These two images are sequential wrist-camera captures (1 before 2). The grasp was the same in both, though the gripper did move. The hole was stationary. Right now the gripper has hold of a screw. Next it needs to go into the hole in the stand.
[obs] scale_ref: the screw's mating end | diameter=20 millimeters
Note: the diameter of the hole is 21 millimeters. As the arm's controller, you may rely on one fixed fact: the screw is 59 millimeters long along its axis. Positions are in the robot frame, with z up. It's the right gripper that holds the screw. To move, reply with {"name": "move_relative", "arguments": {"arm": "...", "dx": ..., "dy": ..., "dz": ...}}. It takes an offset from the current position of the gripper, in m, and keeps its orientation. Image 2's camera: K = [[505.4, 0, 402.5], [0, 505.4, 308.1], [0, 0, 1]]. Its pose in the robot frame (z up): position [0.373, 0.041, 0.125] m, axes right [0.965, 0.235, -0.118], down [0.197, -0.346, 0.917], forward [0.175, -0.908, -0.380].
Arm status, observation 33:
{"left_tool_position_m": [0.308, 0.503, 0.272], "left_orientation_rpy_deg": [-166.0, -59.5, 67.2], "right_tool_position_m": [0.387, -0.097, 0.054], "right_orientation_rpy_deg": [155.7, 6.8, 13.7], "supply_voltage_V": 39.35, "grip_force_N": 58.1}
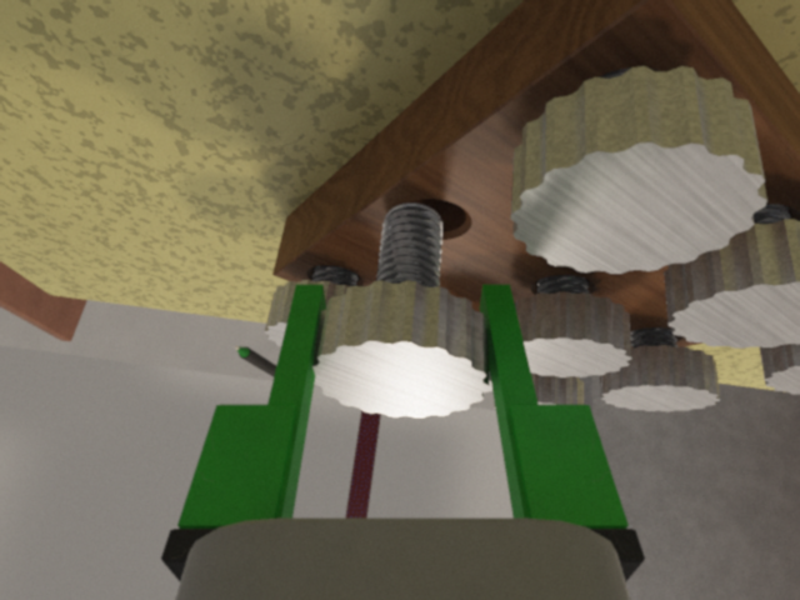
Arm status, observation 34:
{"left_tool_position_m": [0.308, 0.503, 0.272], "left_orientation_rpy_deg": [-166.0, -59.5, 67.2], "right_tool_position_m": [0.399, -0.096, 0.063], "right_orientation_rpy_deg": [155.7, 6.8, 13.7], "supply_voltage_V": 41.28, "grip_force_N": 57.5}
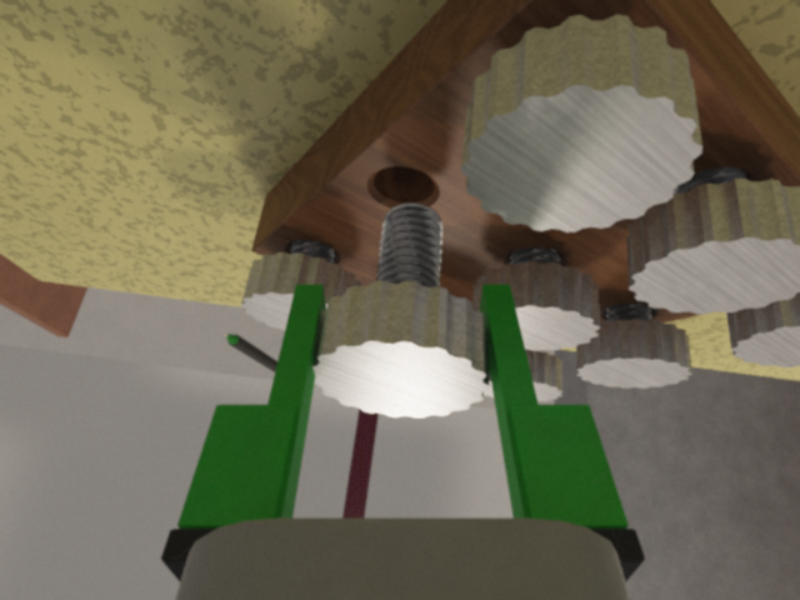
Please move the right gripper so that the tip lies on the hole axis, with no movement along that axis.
{"name": "move_relative", "arguments": {"arm": "right", "dx": -0.005, "dy": 0.000, "dz": 0.000}}

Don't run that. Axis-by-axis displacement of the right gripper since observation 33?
[0.012, 0.001, 0.009]

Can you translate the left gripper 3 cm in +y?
{"name": "move_relative", "arguments": {"arm": "left", "dx": 0.000, "dy": 0.030, "dz": 0.000}}
